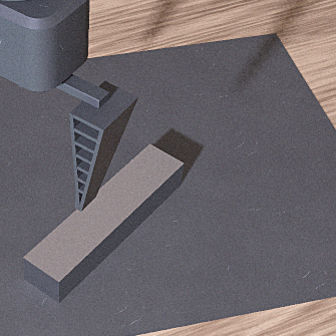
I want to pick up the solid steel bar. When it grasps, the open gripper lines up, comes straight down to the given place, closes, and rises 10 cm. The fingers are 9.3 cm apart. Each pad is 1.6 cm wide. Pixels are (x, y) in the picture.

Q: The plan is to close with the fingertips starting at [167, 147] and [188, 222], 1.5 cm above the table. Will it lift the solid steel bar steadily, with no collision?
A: No.
